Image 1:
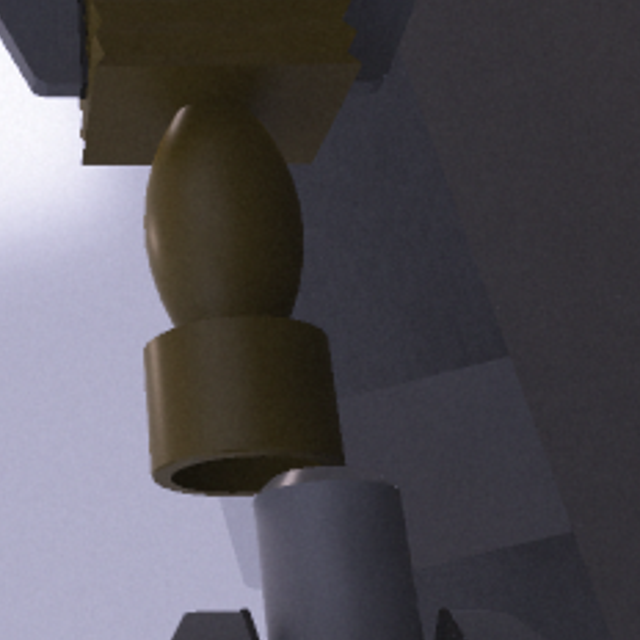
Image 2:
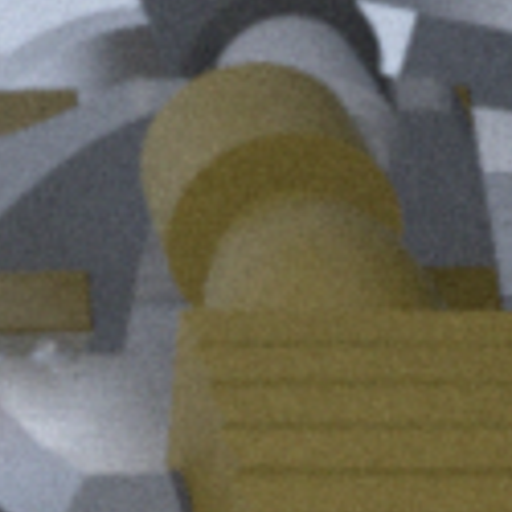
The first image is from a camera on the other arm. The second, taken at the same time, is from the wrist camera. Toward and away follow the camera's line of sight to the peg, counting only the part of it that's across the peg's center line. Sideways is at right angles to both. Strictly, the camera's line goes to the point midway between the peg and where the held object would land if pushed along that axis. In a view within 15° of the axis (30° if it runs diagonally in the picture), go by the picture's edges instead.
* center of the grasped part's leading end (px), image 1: (247, 475)
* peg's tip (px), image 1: (323, 479)
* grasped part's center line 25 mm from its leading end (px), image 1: (226, 262)
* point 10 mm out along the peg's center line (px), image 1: (311, 390)
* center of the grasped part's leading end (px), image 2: (249, 159)
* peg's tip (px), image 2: (329, 163)
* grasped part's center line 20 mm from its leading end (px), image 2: (299, 272)
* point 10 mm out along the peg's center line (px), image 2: (357, 215)
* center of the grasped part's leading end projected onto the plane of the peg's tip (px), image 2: (247, 156)
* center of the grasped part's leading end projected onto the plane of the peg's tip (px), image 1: (248, 481)
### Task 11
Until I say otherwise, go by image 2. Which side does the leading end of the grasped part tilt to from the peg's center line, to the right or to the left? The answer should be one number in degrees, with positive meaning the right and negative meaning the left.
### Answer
0
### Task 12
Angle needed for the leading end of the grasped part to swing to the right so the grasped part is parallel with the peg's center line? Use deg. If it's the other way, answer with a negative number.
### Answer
0
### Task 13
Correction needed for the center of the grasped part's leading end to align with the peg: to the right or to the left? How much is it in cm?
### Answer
right, 0.65 cm
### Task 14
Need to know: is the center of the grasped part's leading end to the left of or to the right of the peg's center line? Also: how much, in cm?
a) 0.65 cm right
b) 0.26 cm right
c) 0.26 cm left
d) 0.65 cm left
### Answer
d
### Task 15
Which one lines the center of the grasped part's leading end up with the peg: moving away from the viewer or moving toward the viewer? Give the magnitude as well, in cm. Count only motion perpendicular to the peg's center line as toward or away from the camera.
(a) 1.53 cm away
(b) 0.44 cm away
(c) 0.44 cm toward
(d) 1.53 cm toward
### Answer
b
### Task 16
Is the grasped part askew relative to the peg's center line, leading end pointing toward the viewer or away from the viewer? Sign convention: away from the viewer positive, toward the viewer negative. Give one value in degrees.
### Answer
-1
